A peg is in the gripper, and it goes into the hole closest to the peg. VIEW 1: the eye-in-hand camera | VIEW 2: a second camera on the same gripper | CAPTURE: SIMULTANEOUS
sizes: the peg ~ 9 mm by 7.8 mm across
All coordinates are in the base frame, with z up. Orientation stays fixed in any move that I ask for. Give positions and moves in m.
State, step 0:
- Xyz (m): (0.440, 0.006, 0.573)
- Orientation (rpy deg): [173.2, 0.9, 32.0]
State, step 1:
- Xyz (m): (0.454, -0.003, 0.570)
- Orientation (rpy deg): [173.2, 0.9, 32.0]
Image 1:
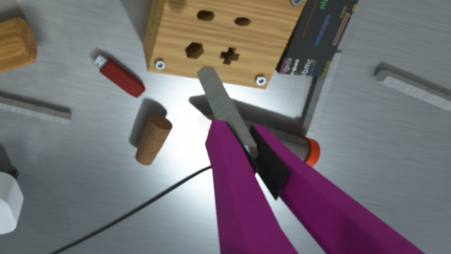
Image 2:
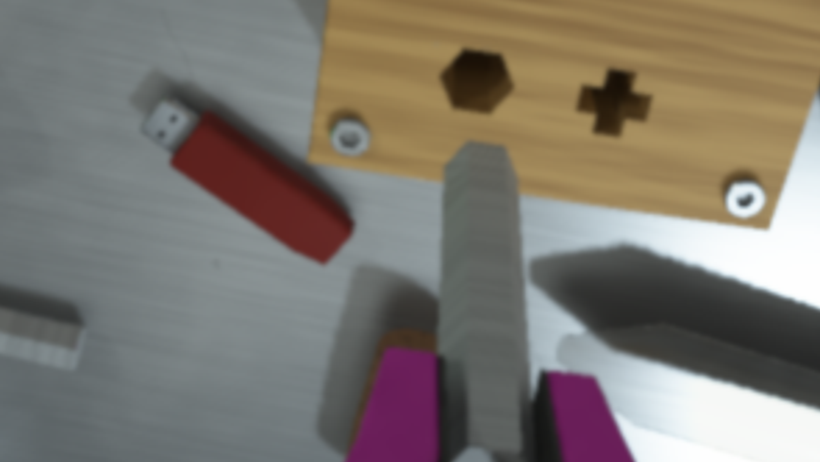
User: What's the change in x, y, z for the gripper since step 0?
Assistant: (0.014, -0.009, -0.003)
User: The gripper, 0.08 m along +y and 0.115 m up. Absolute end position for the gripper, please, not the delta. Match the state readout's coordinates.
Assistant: (0.454, 0.077, 0.685)
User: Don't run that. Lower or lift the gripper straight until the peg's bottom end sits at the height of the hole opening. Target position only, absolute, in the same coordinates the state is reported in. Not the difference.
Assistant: (0.454, -0.003, 0.544)
